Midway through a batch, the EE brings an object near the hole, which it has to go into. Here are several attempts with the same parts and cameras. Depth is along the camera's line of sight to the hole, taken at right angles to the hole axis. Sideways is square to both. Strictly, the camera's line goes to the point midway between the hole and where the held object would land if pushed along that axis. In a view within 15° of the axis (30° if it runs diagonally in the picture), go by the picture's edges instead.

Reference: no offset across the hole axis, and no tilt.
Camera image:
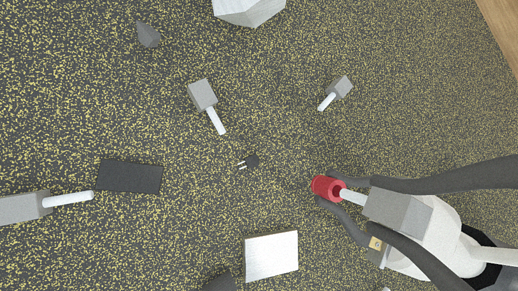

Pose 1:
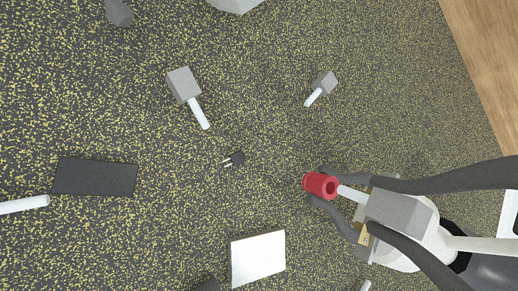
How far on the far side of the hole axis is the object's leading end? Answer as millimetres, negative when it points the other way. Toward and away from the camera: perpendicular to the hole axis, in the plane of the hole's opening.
5.2

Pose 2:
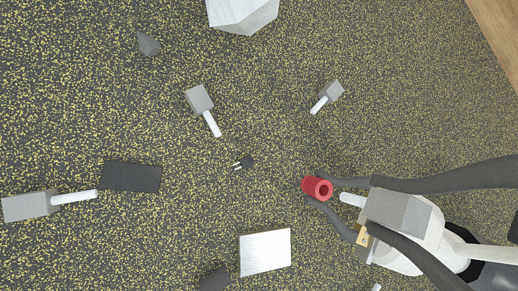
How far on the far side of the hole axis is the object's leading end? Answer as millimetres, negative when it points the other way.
2.5

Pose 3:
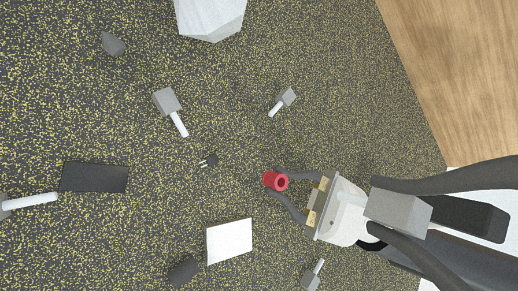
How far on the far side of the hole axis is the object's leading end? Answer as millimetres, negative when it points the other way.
2.8

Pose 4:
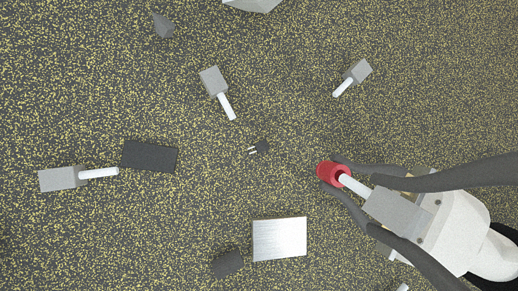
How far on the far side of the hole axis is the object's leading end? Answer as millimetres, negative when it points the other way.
-1.7

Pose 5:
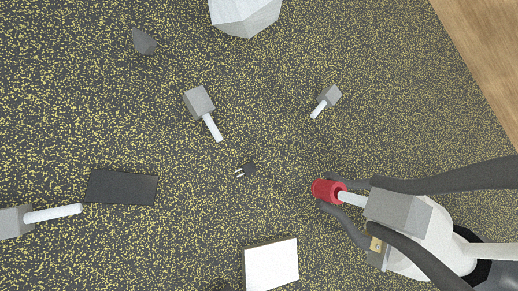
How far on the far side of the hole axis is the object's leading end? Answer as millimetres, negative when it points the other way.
-4.2

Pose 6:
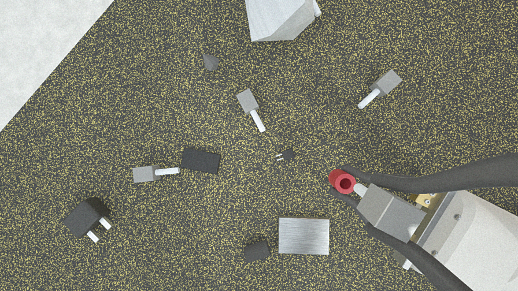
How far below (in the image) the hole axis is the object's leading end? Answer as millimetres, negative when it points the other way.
-2.9

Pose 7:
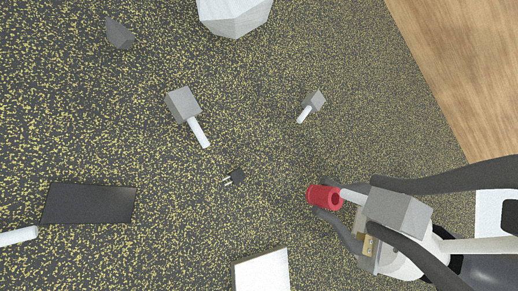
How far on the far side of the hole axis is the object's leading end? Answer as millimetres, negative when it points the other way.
0.7
